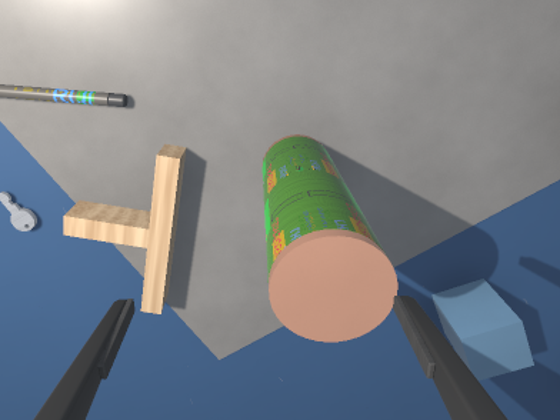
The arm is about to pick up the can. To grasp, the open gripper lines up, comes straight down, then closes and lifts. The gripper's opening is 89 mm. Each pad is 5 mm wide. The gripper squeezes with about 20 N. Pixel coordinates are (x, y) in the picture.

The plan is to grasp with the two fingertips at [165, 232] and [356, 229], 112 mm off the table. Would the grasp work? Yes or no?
No
